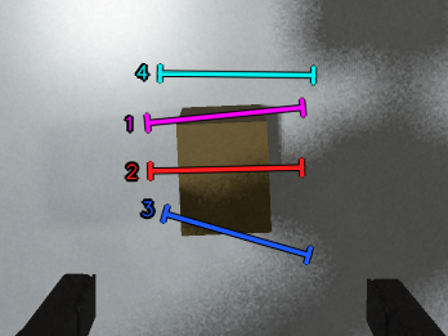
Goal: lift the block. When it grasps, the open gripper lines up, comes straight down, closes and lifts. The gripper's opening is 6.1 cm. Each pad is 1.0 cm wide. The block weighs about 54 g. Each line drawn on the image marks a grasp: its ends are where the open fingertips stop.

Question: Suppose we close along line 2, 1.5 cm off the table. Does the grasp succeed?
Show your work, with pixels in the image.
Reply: Open fingertips: [150, 171] and [301, 167]
Way in: clear.
The fingers overlap it by 3.0 cm from their tips.
Width at the pads: 3.2 cm
Once gripped, the pads press on it head-on.
Weight: about 54 g
Center of mass: [223, 165], 0.3 cm horizontally from the middle of where it's gripped
The pads can hold that.
Answer: Yes
